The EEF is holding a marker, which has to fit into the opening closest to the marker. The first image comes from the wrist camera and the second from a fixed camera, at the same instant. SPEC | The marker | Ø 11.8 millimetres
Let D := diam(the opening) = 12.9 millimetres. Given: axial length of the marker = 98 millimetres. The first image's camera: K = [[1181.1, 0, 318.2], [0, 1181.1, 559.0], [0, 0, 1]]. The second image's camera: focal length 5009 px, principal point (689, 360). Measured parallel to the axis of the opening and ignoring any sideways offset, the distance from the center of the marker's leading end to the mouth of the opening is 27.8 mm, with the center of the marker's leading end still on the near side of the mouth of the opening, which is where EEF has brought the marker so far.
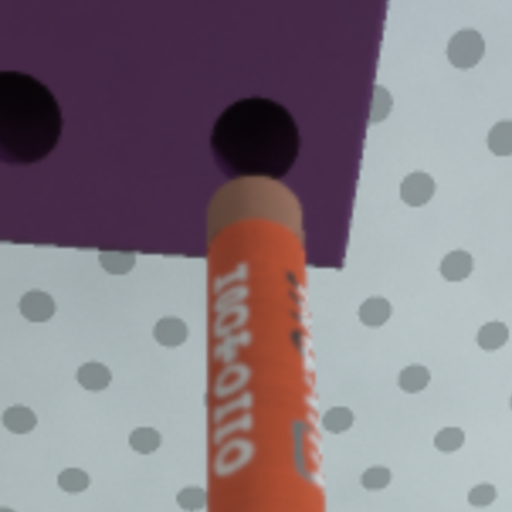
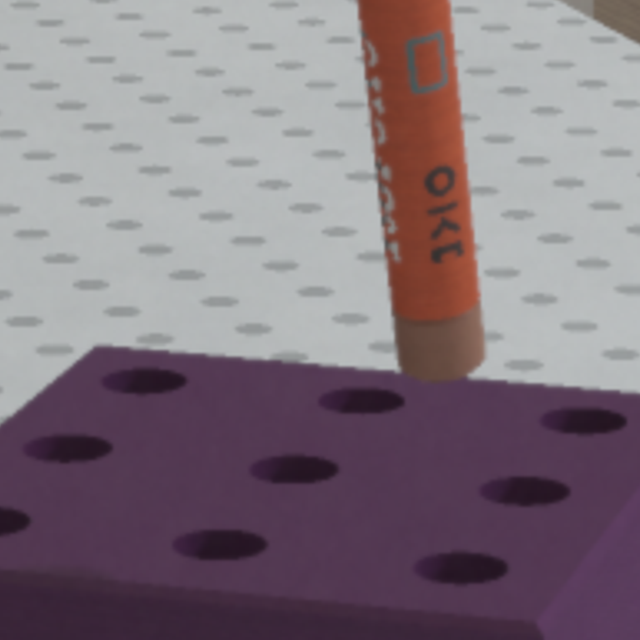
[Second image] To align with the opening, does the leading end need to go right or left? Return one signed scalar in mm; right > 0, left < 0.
2.7
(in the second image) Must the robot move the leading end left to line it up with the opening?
No
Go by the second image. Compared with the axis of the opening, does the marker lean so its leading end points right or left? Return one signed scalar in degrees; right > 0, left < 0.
5.8
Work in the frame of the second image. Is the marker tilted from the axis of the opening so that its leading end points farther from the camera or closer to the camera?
Farther
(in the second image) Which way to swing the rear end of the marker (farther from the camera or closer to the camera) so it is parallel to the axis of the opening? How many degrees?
Farther, 11.1°
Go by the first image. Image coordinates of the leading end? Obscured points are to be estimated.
(254, 212)
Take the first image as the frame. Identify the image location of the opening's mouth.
(255, 142)
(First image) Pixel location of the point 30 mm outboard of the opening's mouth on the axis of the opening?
(278, 228)
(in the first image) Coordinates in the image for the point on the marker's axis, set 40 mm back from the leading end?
(263, 439)
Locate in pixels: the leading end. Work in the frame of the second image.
(442, 364)
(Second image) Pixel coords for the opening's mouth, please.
(460, 568)
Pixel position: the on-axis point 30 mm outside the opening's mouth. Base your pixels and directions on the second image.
(462, 352)
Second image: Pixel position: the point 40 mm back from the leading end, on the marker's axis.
(413, 90)
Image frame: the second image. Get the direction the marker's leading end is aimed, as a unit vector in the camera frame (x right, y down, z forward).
[0.07, 0.88, 0.47]
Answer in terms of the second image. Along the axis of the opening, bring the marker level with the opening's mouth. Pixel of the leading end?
(441, 564)
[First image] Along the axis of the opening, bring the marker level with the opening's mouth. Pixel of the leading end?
(235, 135)
